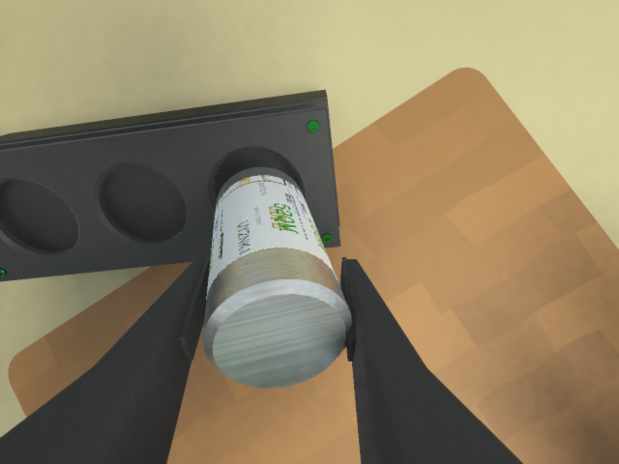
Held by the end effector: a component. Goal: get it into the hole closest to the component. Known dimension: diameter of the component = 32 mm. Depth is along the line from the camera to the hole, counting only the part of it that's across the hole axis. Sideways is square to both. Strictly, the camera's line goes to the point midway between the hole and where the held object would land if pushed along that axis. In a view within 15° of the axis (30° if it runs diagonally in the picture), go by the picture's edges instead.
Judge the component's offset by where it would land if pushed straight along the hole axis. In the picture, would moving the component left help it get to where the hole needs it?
Yes
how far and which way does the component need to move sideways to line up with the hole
3.1 mm left
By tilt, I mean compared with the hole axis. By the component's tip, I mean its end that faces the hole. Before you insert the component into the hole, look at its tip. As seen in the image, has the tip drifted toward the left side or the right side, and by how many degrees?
The left side, 11.6 degrees
